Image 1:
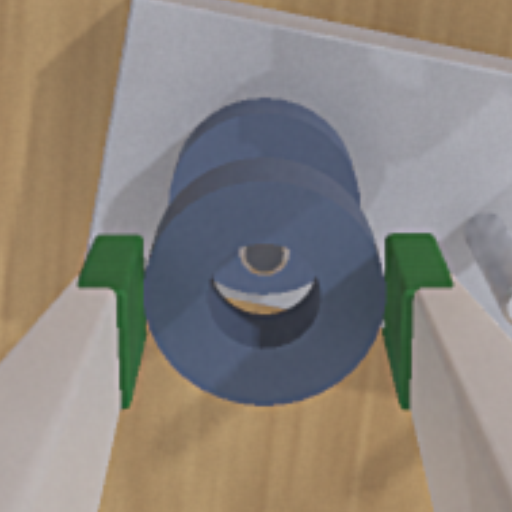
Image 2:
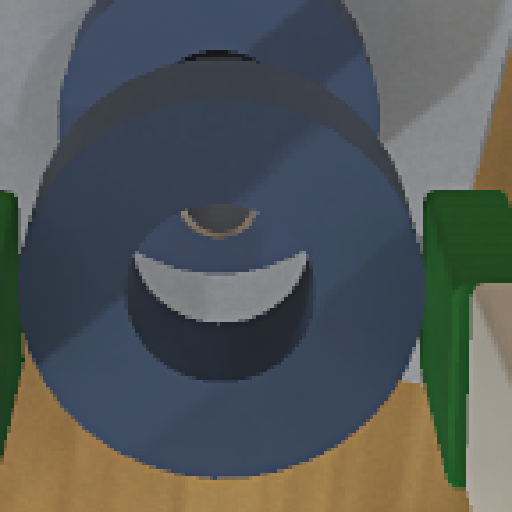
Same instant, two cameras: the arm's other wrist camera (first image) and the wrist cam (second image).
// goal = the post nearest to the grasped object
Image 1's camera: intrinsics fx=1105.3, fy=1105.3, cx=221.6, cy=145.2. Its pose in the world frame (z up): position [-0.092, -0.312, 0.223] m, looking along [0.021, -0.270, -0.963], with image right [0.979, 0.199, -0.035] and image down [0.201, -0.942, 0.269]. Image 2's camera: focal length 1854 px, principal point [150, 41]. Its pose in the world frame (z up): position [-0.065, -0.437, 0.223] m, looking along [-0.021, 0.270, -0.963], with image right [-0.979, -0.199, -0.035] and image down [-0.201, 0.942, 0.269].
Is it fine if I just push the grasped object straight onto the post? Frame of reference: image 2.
Yes. It's lined up and straight, so push it straight on.
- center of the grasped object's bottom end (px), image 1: [263, 265]
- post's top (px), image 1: [264, 254]
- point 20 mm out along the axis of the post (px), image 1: [264, 304]
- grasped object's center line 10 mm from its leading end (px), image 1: [264, 290]
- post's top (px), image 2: [218, 201]
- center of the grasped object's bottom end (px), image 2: [220, 240]
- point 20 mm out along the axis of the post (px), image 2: [219, 284]
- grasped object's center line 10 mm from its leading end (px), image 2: [220, 283]
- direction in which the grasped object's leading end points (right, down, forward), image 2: [0.04, -0.27, 0.96]
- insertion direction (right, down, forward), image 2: [0.03, -0.27, 0.96]
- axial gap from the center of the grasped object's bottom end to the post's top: 0.7 cm
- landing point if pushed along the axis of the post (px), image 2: [220, 212]
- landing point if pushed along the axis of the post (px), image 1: [263, 248]
